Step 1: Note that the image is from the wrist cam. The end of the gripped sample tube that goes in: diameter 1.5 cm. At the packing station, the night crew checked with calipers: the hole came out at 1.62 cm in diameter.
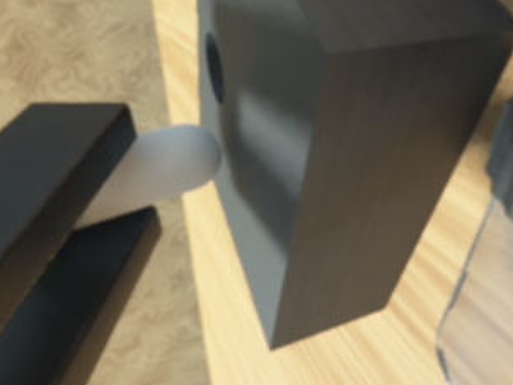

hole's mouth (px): (214, 68)
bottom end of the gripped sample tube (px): (219, 147)
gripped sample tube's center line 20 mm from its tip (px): (124, 175)
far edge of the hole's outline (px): (208, 72)
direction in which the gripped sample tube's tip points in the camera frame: [0.85, -0.27, 0.45]
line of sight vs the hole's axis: 79°
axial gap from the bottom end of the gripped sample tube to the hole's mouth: 2 mm
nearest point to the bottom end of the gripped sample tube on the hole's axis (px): (206, 69)
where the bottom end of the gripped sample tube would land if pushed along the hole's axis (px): (226, 146)
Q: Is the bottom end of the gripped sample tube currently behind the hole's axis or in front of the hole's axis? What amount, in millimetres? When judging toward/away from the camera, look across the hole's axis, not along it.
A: behind, 2 mm
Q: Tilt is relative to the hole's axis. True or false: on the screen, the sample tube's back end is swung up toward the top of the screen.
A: False
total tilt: 6°
